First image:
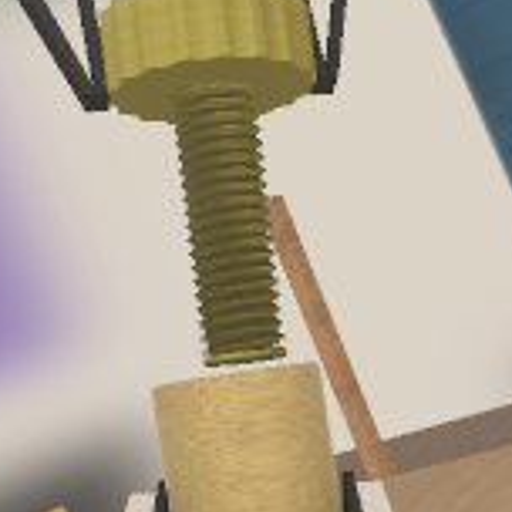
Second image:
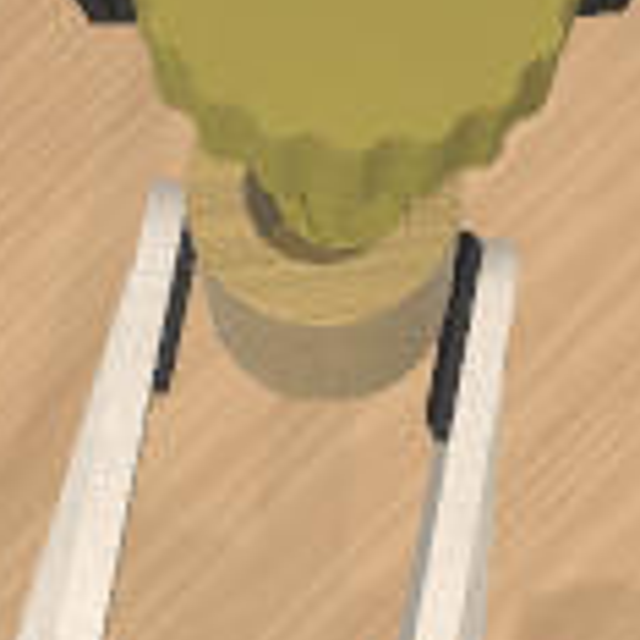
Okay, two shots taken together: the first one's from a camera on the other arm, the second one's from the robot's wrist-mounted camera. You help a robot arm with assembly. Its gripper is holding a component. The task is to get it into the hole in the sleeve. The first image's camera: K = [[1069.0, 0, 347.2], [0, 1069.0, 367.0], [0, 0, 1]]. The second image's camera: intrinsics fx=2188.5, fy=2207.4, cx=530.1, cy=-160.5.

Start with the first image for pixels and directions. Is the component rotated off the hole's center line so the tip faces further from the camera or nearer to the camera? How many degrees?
1 degree nearer
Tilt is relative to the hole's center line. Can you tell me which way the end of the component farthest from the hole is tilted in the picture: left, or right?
Right
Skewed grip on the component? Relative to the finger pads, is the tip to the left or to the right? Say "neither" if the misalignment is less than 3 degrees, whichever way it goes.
neither
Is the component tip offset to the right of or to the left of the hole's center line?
right
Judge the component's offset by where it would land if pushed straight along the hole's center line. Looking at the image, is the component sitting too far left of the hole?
No
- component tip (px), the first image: (245, 361)
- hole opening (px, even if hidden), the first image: (235, 375)
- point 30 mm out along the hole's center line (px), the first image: (202, 158)
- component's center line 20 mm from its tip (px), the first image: (228, 216)
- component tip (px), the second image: (343, 181)
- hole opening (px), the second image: (324, 185)
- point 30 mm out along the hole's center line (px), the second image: (315, 52)
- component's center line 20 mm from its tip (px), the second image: (349, 93)
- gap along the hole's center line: 1.7 mm
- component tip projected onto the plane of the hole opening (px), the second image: (343, 188)
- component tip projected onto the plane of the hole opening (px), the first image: (247, 373)
